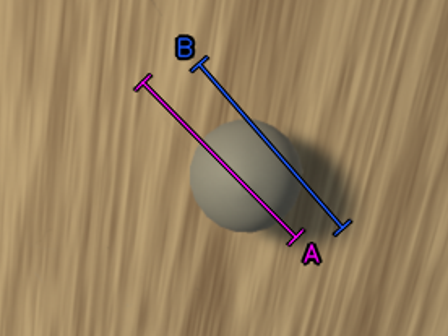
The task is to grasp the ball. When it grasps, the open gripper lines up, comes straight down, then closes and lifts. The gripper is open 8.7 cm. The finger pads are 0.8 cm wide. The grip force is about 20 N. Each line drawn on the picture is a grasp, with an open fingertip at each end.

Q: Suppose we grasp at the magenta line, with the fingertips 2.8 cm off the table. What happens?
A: It's held firmly, and lifts cleanly.
